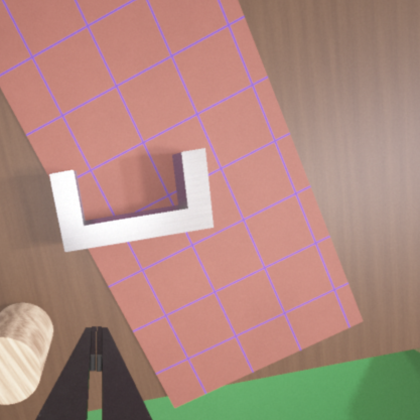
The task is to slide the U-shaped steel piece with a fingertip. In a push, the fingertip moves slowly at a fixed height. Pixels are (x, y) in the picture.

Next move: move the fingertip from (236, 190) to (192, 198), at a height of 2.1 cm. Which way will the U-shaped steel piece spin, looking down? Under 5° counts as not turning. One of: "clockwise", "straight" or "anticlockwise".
straight
